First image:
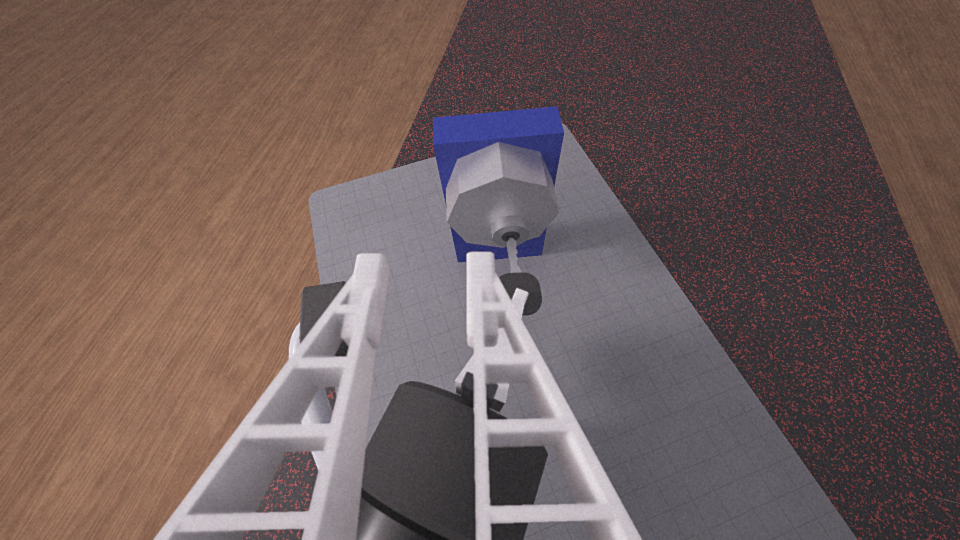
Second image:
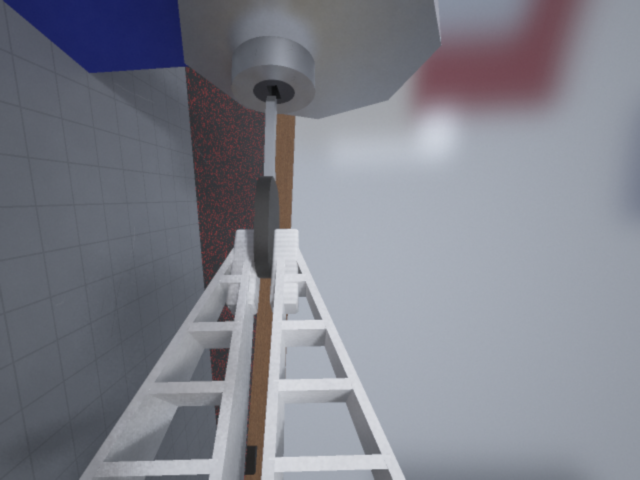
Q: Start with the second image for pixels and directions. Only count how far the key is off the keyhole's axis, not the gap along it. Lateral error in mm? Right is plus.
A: -0.7 mm
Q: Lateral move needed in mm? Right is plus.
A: 0.7 mm
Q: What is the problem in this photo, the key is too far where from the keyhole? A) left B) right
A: A
